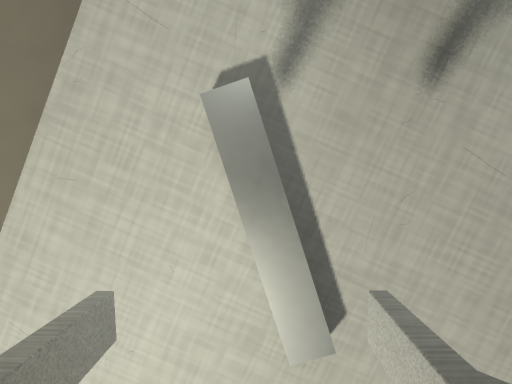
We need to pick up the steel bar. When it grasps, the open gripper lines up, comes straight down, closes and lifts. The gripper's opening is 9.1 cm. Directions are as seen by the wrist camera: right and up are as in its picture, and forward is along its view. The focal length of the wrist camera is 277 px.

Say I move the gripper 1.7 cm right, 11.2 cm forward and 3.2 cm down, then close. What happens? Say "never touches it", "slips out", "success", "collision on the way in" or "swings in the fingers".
swings in the fingers

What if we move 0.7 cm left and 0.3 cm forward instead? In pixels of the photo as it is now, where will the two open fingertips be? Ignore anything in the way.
(101, 312) and (346, 312)

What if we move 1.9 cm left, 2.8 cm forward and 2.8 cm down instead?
(104, 348) and (300, 349)
